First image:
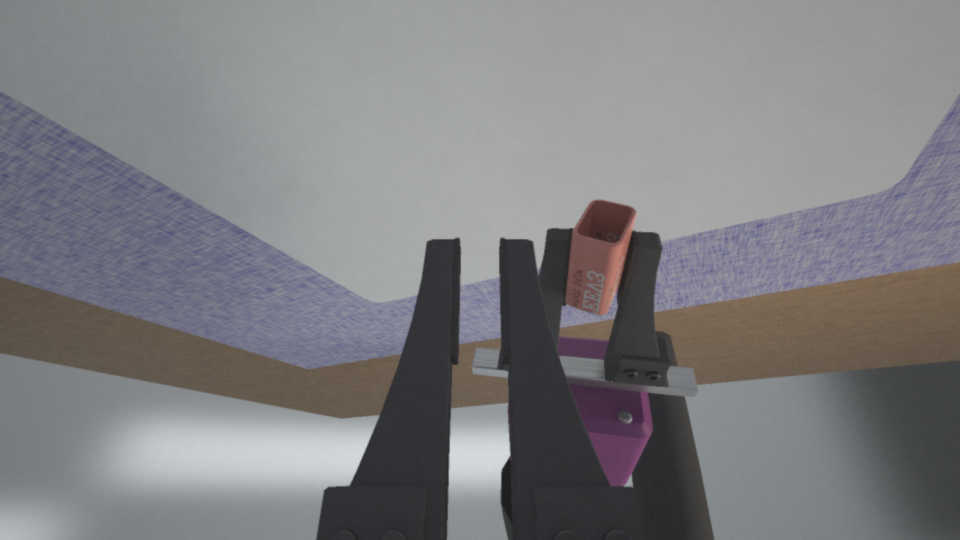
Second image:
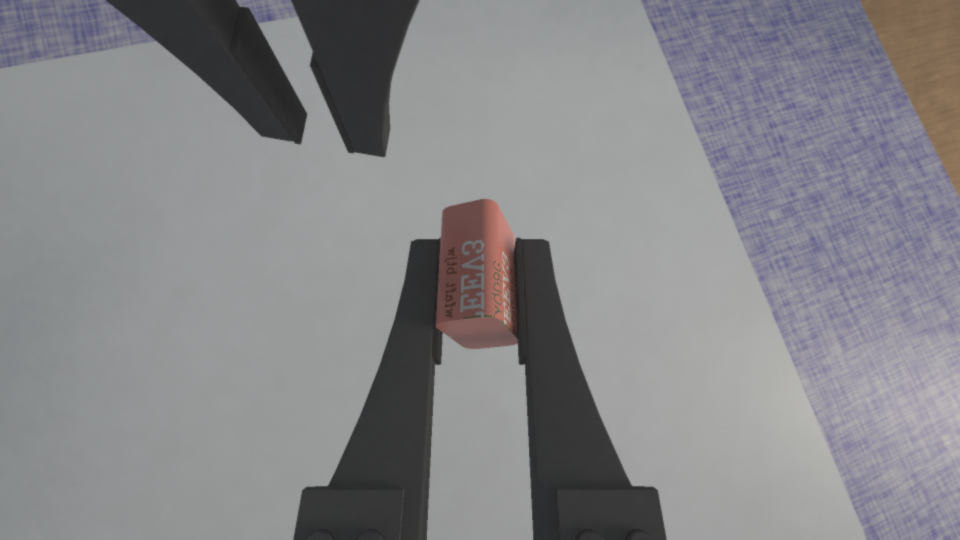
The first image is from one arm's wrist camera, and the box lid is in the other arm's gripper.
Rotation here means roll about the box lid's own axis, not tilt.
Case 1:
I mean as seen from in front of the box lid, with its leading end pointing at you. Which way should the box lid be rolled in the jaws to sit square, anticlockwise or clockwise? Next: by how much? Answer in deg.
20 deg anticlockwise

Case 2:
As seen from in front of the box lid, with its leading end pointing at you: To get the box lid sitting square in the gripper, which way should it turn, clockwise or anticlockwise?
Anticlockwise

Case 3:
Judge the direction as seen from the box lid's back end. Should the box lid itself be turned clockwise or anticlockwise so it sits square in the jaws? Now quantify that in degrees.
20 deg clockwise

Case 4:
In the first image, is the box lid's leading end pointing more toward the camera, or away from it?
Toward

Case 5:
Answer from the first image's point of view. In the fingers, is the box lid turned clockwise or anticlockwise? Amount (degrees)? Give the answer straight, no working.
20 deg clockwise
